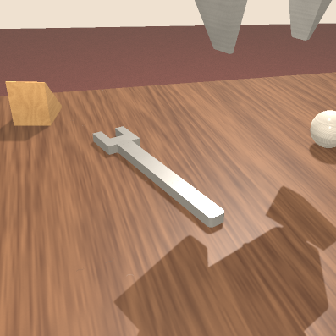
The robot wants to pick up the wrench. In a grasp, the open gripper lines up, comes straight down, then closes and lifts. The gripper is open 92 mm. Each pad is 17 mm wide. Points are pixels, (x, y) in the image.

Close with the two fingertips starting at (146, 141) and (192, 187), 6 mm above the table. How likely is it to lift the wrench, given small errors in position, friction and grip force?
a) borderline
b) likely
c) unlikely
c
